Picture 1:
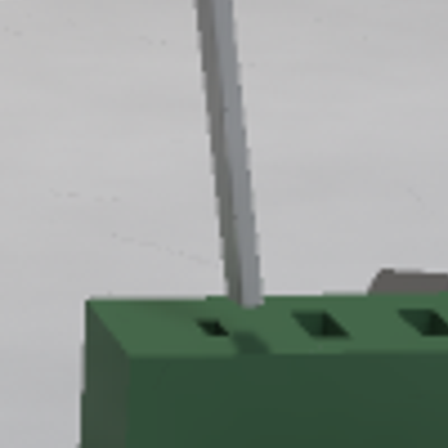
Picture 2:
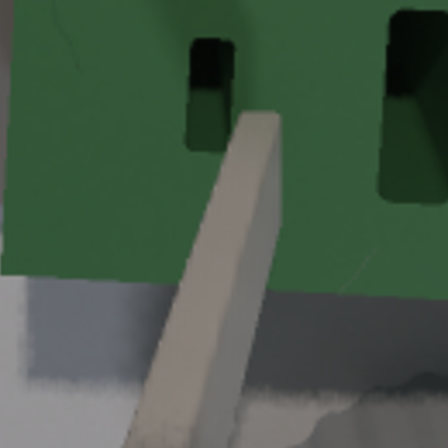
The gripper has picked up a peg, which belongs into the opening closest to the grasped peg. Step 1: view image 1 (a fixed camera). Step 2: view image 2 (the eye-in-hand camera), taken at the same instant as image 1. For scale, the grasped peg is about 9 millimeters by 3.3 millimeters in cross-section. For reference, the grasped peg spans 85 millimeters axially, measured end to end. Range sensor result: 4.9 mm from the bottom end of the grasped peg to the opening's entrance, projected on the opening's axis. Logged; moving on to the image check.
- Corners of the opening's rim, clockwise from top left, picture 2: (190, 37), (235, 39), (228, 153), (184, 151)
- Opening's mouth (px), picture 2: (209, 95)
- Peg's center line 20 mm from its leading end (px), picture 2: (233, 260)
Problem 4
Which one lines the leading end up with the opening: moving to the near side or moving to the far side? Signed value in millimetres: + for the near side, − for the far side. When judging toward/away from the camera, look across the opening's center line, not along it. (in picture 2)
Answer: +4.5
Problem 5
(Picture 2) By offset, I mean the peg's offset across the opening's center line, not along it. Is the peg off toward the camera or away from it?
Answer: away
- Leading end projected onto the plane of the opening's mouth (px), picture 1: (243, 333)
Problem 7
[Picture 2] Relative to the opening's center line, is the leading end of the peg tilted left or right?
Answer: Right
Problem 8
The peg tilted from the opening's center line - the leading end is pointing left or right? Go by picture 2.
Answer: Right
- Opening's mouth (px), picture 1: (212, 327)
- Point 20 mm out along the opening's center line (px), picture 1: (219, 196)
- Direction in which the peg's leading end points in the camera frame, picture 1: [0.15, 0.94, 0.31]
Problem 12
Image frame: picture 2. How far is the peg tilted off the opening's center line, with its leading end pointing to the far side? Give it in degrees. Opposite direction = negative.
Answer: +5.1
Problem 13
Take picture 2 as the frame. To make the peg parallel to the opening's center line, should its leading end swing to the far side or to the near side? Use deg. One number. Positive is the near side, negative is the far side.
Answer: +5.1
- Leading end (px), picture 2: (259, 169)
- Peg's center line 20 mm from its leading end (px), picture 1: (231, 169)
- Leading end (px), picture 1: (245, 301)
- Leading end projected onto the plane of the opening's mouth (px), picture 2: (256, 146)
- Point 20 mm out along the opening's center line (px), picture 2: (219, 194)
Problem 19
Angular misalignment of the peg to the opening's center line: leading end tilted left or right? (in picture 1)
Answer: Right
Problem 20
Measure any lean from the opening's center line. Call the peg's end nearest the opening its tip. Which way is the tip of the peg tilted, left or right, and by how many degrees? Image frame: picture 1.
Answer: Right, 9.2 degrees
